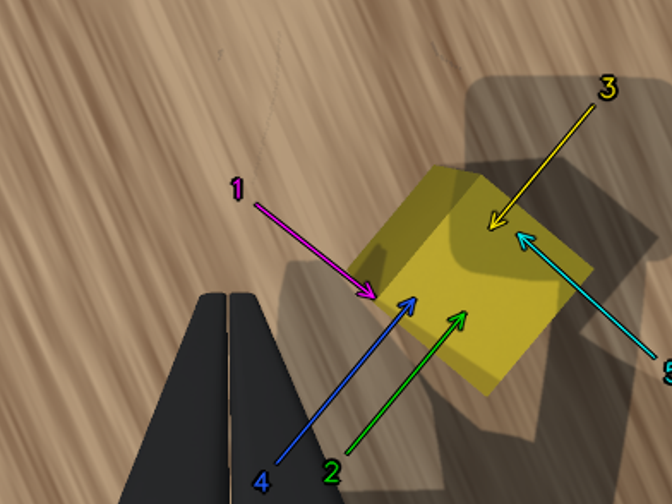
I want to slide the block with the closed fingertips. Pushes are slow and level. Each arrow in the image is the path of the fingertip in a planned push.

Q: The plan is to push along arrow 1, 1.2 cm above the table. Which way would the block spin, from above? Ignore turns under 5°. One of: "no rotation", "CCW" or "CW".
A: CCW

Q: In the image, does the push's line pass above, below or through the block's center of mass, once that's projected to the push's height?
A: Below it

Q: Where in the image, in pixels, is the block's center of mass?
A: (457, 269)

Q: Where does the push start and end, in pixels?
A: From (256, 204) to (373, 297)
